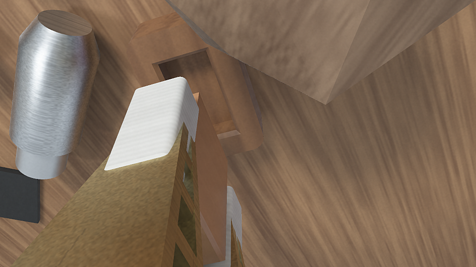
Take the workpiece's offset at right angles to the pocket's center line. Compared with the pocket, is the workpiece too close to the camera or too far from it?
Too close
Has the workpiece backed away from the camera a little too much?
No
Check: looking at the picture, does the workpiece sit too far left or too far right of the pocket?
Too far right
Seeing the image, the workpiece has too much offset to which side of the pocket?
The right
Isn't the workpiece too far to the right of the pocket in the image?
Yes
